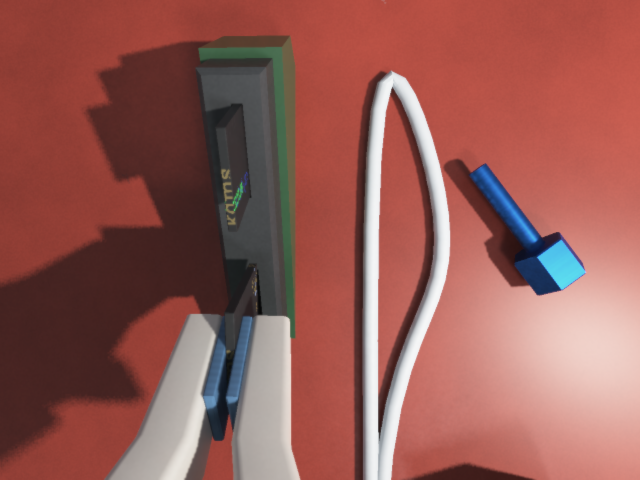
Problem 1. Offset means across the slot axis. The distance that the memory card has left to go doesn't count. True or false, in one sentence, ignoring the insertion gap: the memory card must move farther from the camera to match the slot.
True, it must move farther from the camera.
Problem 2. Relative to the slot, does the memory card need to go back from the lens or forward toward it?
Back from the lens, 5.3 mm.
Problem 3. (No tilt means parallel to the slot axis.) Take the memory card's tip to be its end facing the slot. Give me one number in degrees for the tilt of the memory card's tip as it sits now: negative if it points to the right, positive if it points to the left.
-4°
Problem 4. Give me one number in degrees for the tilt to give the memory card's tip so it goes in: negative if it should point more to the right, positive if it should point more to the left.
+4°
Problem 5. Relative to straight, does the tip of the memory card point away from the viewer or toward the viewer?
away
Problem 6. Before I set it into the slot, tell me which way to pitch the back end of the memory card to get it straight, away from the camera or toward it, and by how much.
Away from the camera by 14°
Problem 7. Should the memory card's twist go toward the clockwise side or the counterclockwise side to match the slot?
counterclockwise
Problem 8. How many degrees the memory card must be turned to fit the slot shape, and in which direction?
2° counterclockwise
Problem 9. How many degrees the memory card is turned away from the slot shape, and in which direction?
2° clockwise
